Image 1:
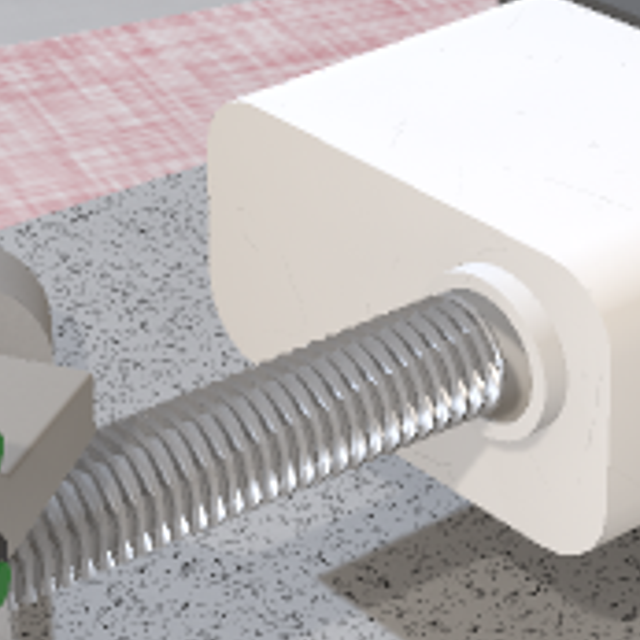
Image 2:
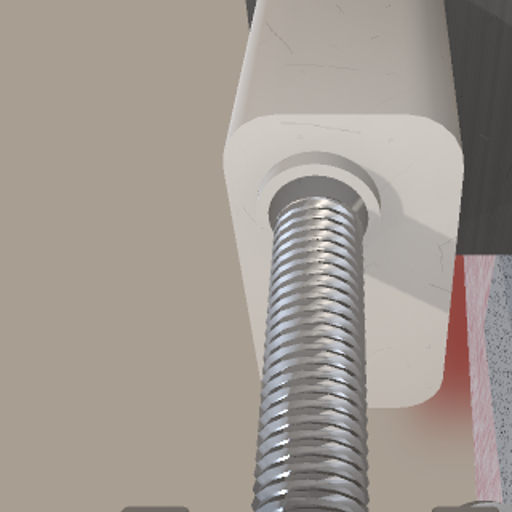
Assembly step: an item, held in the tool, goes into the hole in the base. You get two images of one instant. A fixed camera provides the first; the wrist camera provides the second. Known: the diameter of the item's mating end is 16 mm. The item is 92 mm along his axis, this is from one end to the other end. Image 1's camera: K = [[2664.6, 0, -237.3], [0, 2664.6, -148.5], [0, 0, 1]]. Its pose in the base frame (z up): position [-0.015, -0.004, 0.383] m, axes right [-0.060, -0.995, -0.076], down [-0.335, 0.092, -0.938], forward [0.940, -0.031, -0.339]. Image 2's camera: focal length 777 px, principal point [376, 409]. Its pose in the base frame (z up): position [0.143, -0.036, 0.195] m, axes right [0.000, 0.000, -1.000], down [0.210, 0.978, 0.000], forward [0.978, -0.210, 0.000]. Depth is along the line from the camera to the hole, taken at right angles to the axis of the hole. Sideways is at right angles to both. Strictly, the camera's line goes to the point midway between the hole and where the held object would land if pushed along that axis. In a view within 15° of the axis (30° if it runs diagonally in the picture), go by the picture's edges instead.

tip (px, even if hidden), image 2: [318, 228]
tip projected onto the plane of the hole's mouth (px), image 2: [318, 226]
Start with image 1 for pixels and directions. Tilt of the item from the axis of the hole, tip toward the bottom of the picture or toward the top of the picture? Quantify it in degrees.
down, 1 degree
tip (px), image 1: [466, 351]
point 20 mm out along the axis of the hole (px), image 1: [357, 409]
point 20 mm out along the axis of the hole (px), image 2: [312, 296]
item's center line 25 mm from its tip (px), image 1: [304, 416]
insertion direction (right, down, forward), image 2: [0.00, -0.78, 0.63]
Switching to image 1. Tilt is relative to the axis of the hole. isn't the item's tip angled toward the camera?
yes
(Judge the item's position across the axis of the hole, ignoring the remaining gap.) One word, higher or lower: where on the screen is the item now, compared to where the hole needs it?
higher
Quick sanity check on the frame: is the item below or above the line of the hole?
Above
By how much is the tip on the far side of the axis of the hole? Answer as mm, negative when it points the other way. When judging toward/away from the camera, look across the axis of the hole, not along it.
1.3
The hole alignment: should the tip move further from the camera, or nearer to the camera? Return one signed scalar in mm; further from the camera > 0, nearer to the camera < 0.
-1.3
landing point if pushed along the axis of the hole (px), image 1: [469, 349]
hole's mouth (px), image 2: [318, 218]
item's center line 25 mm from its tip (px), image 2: [315, 335]
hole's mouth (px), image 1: [479, 356]
